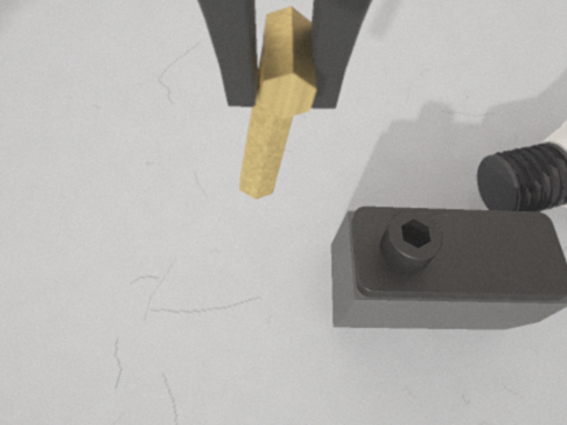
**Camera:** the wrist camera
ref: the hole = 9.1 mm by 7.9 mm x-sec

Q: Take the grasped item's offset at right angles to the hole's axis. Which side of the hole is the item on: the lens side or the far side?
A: the lens side

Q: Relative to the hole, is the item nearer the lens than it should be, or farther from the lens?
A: Nearer

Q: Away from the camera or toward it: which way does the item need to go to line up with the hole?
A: away

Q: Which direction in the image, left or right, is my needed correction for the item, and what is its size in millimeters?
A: Right, 40 mm

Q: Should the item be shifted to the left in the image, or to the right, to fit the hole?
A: It should be shifted to the right.

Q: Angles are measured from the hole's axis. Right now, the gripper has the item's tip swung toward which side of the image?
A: Left

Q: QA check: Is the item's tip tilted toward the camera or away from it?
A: The tip is tilted 8.9° toward the camera.
